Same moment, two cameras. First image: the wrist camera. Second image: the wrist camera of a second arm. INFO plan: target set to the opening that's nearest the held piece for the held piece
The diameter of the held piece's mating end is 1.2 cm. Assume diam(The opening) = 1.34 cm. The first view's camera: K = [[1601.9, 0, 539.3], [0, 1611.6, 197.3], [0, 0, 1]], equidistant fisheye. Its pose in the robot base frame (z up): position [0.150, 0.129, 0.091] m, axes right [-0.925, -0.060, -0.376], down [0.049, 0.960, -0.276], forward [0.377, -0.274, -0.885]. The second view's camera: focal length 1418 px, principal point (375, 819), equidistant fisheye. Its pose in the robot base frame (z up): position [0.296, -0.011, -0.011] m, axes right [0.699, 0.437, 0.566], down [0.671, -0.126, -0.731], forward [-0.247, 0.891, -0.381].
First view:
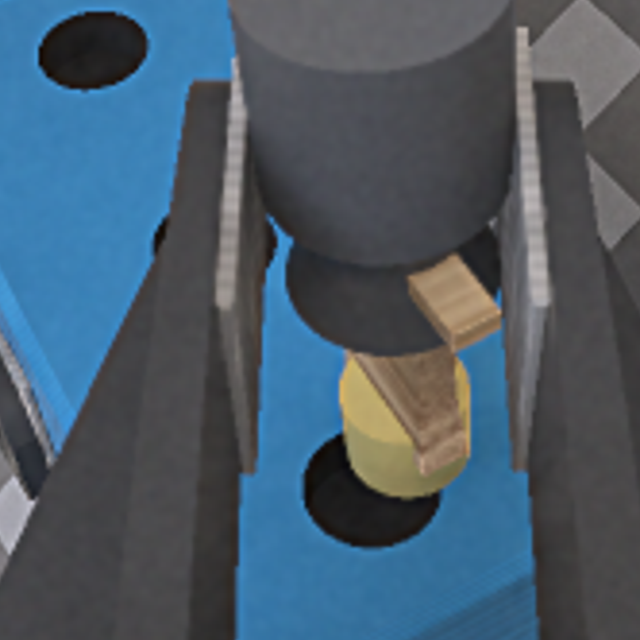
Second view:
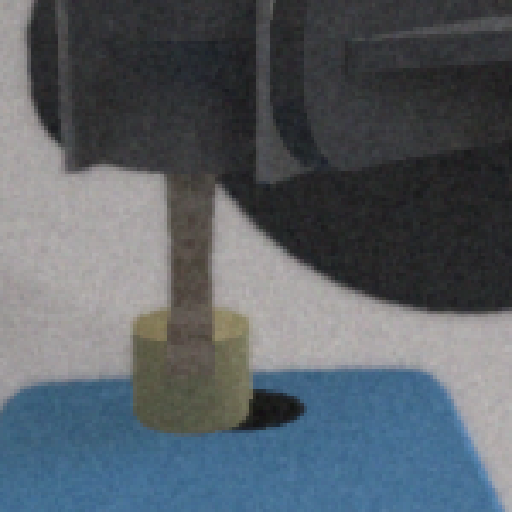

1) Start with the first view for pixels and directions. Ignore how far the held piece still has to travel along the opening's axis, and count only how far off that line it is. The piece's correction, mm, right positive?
-3.6 mm

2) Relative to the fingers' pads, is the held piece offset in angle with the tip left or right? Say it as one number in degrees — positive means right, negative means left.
3

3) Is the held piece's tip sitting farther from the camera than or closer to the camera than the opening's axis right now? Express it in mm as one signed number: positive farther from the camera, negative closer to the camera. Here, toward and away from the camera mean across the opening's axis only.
4.1

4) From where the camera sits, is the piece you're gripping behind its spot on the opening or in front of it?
Behind

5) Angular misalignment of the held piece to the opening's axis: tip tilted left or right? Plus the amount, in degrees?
Right, 3°

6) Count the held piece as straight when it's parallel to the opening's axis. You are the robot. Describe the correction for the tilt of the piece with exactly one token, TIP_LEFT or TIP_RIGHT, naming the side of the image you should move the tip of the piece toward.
TIP_LEFT

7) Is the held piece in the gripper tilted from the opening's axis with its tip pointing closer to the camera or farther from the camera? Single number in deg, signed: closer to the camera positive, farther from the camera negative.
1
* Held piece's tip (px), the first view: (409, 446)
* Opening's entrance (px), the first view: (372, 486)
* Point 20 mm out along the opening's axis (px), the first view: (369, 366)
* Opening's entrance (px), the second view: (241, 409)
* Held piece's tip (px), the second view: (191, 413)
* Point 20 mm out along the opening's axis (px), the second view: (236, 222)
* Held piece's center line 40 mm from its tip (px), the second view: (193, 24)
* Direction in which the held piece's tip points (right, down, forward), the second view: [-0.05, 0.78, 0.62]
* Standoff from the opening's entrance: 0.4 mm
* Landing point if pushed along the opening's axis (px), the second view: (191, 417)
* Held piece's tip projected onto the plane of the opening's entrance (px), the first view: (409, 449)
